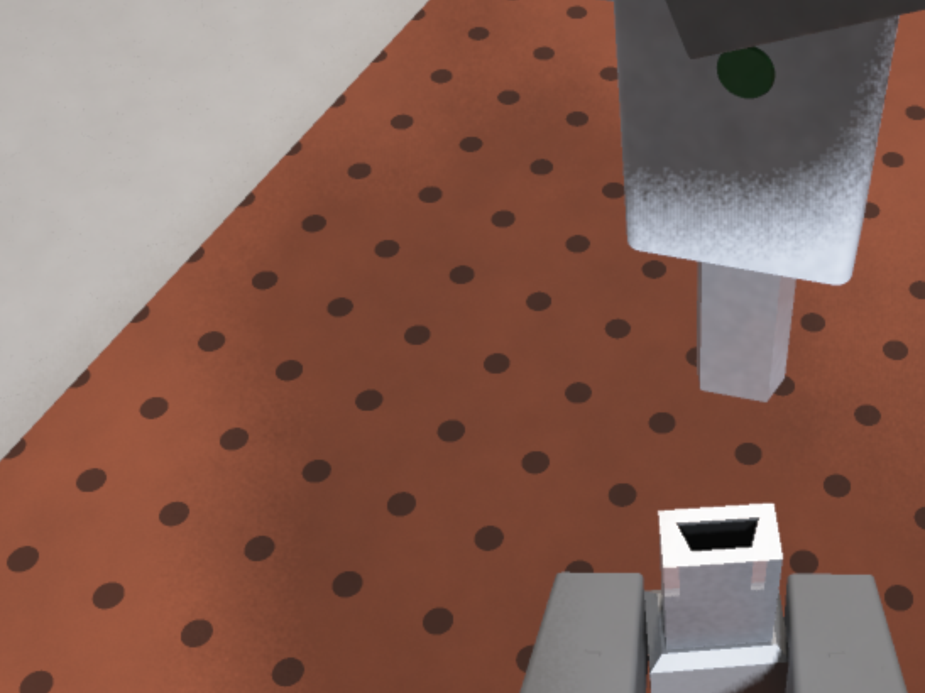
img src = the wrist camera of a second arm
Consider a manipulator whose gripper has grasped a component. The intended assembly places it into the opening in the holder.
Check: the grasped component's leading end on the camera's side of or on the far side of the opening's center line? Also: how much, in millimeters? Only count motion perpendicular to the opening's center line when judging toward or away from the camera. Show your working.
Tip at (736, 384), opening at (719, 534)
Gap along the axis ≈ 22.3 mm
Pushed straight in, it lands at (725, 590)
Its miss has a component of 55.3 px towards the camera
Scale that way ≈ 10.86 px/mm
Offset = 55.3 / 10.86 = 5.1 mm
Answer: camera's side, 5.1 mm

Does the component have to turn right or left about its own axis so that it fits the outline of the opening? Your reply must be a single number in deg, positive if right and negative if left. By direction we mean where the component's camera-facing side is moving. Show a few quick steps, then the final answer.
Across its tip, its midline runs from (693, 376) to (780, 392)
Matched to the opening, that would run from (692, 387) to (780, 382)
So it's rolled about 18° left
Answer: 18

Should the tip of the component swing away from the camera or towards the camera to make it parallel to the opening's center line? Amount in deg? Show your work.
If it were straight, the component would be seen about 43° from end-on
It's seen about 40° from end-on
Its back end leans 43 - 40 = 3° towards the camera, so its tip points away from the camera
Answer: towards, 3°
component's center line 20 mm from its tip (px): (756, 79)
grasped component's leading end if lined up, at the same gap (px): (728, 323)
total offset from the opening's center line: 5.1 mm
